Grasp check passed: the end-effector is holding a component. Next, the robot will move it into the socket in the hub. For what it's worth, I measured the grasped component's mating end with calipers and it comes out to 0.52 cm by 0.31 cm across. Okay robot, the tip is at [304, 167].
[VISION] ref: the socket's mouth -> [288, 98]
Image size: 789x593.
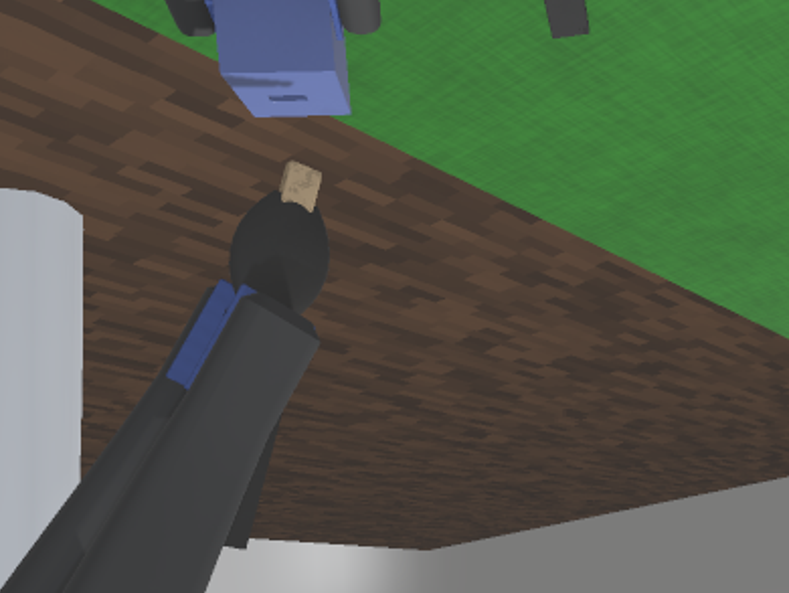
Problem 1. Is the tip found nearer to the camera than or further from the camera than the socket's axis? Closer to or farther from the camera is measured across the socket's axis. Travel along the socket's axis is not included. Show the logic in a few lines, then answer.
Tip at [304, 167], socket at [288, 98]
Gap along the axis ≈ 12.5 mm
Pushed straight in, it lands at [296, 83]
Its miss has a component of 15.1 px nearer to the camera
Scale that way ≈ 1.6 px/mm
Offset = 15.1 / 1.6 = 9.4 mm
Answer: Nearer
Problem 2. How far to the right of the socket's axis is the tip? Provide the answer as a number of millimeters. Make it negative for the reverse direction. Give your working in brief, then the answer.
Tip at [304, 167], socket at [288, 98]
Gap along the axis ≈ 12.5 mm
Pushed straight in, it lands at [296, 83]
Its miss has a component of 10.0 px to the right
Scale that way ≈ 6.54 px/mm
Offset = 10.0 / 6.54 = 1.5 mm
Answer: 1.5
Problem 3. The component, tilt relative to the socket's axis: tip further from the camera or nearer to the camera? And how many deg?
3 degrees further
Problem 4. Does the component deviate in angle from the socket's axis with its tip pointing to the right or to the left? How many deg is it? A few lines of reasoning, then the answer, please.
Tip at [304, 167]
10 mm back along its center line: [288, 230]
If it were straight, that would be at [310, 233]
The difference has a component of 22.3 px to the left
At about 6.6 px/mm, that's 22.3 / 6.6 = 3.4 mm
Its back end leans asin(3.4 / 10) = 20° that way, so its tip points to the right
Answer: 20 degrees right
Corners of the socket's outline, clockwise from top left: [267, 96], [305, 95], [308, 101], [271, 101]
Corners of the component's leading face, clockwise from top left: [285, 162], [291, 160], [323, 173], [317, 175]
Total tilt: 20 degrees
